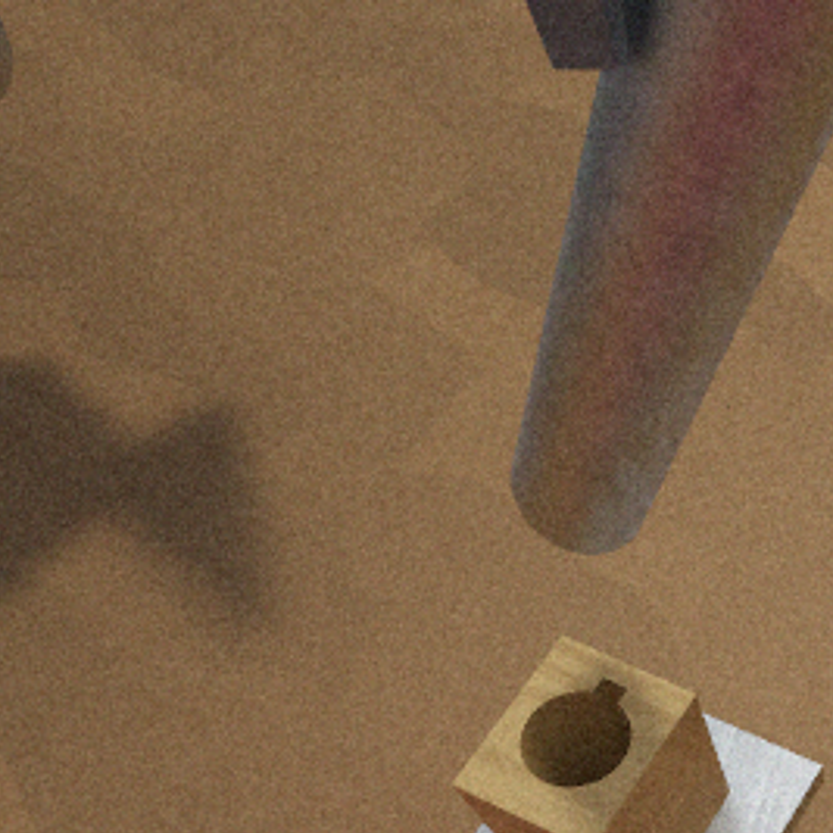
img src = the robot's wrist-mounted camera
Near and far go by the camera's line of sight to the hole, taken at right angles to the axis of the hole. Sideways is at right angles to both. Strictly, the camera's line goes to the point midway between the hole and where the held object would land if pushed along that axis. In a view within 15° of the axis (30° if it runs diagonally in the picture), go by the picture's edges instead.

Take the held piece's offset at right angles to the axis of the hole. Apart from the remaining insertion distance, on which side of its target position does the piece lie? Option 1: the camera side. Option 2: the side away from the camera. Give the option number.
2
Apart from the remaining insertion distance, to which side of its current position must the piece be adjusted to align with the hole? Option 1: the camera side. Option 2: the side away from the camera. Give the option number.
1
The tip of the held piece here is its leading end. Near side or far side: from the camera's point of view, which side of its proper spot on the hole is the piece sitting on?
Far side
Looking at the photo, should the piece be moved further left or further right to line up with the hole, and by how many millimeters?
Further left, 17.7 mm
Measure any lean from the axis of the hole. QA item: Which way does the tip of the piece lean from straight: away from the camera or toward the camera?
The tip leans 25° away from the camera.
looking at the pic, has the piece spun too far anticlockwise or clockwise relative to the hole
anticlockwise
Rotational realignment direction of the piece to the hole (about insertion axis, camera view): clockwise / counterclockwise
clockwise
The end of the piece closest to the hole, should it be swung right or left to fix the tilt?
It should be swung right.
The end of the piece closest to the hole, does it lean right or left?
It leans left.
